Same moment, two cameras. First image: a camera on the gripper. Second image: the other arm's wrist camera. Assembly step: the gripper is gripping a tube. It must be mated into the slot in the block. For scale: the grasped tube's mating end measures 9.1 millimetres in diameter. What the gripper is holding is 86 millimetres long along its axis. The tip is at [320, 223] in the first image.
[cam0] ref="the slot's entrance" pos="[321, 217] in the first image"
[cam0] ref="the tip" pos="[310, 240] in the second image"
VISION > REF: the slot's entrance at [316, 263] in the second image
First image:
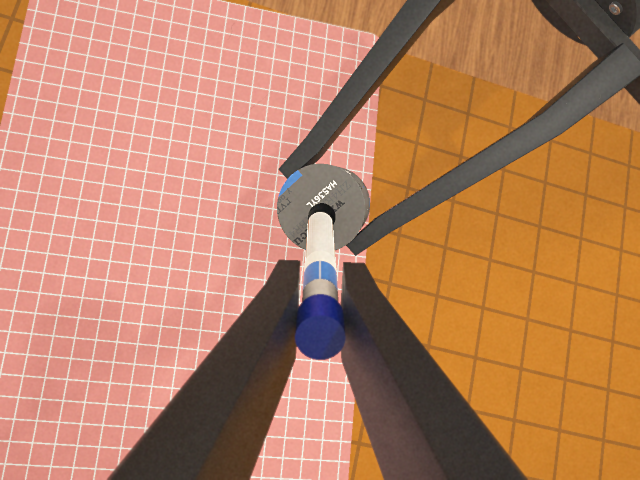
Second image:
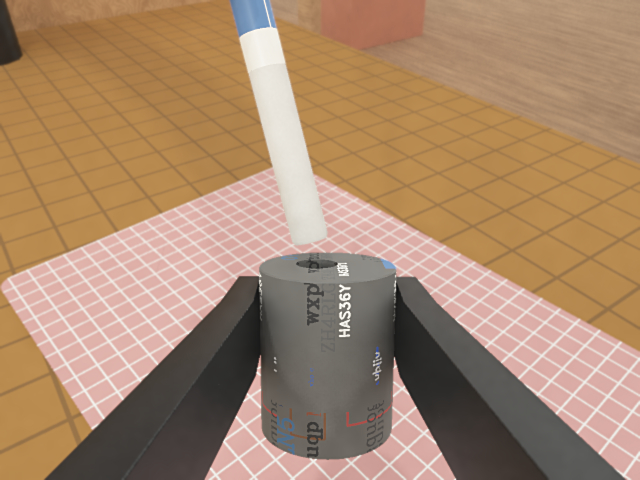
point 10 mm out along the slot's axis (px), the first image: [318, 218]
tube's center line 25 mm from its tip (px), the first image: [320, 245]
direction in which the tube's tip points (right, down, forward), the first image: [0.00, -0.32, 0.95]
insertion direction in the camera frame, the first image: [0.13, -0.11, 0.99]
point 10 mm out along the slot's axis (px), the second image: [316, 223]
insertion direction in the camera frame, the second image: [0.00, 0.98, 0.17]
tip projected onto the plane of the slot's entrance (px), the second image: [310, 262]
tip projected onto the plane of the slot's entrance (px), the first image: [322, 222]

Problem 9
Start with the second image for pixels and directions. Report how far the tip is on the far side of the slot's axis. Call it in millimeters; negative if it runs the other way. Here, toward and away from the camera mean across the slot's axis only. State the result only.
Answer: 1.2

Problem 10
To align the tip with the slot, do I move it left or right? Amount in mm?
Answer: 1.5 mm right

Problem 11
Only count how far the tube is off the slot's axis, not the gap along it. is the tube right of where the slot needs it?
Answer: no

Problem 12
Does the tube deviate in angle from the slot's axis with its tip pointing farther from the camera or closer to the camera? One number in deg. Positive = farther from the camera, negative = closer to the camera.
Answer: -3

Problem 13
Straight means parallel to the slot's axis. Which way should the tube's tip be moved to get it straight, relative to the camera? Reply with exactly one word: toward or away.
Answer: away

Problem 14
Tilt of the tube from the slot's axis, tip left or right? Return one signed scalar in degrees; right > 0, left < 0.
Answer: 14

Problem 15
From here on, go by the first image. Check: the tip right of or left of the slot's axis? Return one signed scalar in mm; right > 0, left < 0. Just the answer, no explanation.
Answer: 0.1

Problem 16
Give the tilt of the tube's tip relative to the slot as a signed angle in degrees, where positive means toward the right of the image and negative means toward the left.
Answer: -8°

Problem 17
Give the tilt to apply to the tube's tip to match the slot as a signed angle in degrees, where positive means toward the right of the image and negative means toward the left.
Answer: +8°
